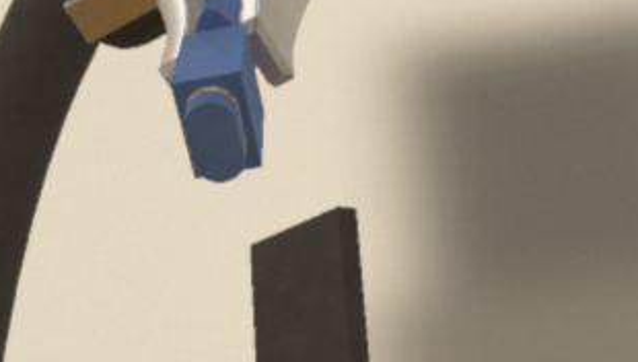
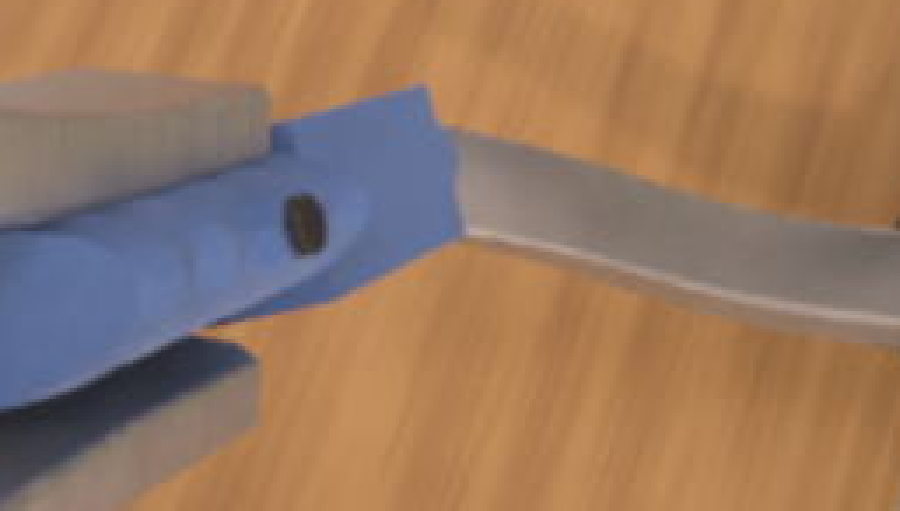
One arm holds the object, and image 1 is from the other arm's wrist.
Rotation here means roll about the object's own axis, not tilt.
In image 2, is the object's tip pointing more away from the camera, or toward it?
away

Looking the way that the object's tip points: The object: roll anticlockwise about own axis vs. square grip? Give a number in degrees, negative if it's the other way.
19

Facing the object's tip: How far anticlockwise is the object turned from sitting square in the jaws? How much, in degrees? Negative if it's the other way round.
-19

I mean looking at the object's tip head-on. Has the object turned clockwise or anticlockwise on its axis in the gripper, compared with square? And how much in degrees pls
clockwise, 19 degrees
